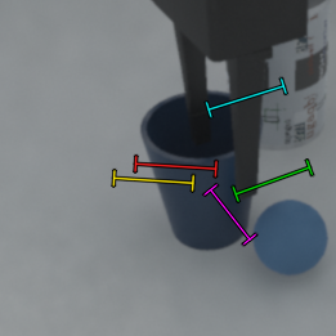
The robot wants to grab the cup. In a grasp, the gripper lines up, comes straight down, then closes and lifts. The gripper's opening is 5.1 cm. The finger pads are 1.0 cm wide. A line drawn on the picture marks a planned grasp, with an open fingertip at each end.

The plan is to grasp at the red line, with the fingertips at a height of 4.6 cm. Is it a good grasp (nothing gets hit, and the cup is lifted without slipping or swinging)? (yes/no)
yes
